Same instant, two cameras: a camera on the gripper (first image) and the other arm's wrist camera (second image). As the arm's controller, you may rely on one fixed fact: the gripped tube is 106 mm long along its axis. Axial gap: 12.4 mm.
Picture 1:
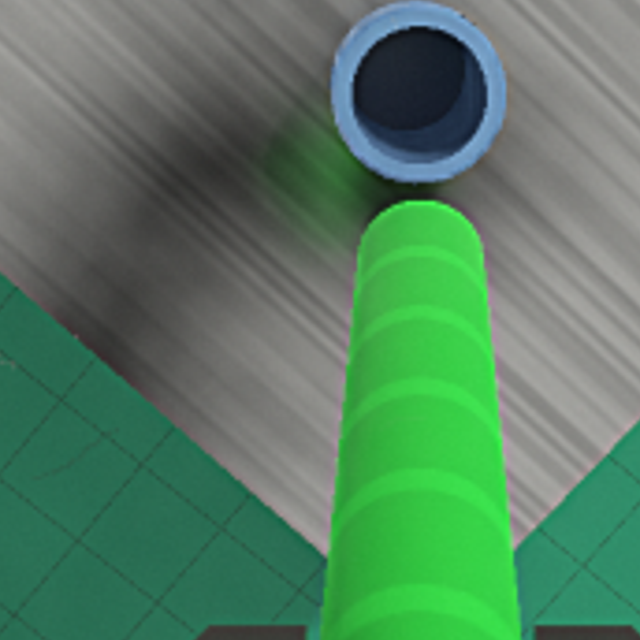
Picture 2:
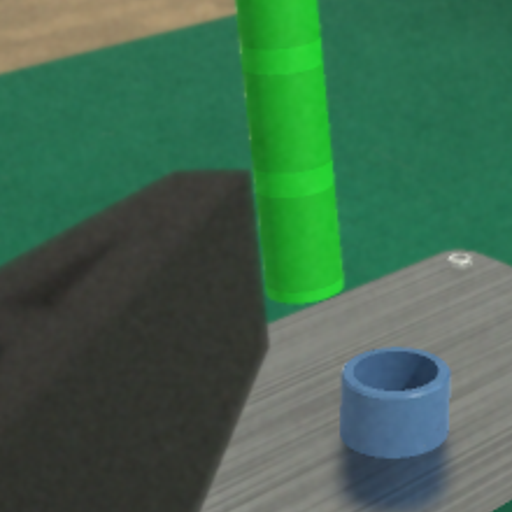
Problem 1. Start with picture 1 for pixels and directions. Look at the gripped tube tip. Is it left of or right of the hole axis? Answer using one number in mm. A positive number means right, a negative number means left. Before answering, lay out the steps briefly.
Tip at [420, 261], hole at [419, 95]
Gap along the axis ≈ 12.4 mm
Pushed straight in, it lands at [413, 240]
Its miss has a component of 5.7 px left
Scale that way ≈ 11.36 px/mm
Offset = 5.7 / 11.36 = 0.5 mm
Final answer: -0.5
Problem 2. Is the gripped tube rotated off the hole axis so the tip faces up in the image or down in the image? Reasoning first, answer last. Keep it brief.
Tip at [420, 261]
50 mm back along its center line: [420, 458]
If it were straight, that would be at [458, 382]
The difference has a component of 76.5 px down in the image
At about 15.41 px/mm, that's 76.5 / 15.41 = 5.0 mm
Its tail end leans asin(5.0 / 50) = 6° that way, so its tip points up in the image
Final answer: up
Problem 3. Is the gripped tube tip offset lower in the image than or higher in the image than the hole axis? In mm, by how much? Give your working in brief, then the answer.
Tip at [420, 261], hole at [419, 95]
Gap along the axis ≈ 12.4 mm
Pushed straight in, it lands at [413, 240]
Its miss has a component of 144.6 px down in the image
Scale that way ≈ 11.43 px/mm
Offset = 144.6 / 11.43 = 12.7 mm
Final answer: 12.7 mm lower
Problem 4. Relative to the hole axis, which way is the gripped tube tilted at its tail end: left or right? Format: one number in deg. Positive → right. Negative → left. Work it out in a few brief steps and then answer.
Tip at [420, 261]
50 mm back along its center line: [420, 458]
If it were straight, that would be at [458, 382]
The difference has a component of 37.1 px left
At about 15.75 px/mm, that's 37.1 / 15.75 = 2.4 mm
Its tail end leans asin(2.4 / 50) = 3° that way, so its tip points right
Final answer: -3
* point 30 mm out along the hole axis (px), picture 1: [438, 129]
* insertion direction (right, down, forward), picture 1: [-0.05, -0.26, 0.96]
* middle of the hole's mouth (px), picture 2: [396, 370]
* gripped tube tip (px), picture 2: [305, 288]
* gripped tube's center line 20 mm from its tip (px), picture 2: [291, 152]
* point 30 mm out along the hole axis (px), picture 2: [400, 174]
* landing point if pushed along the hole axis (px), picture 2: [304, 368]
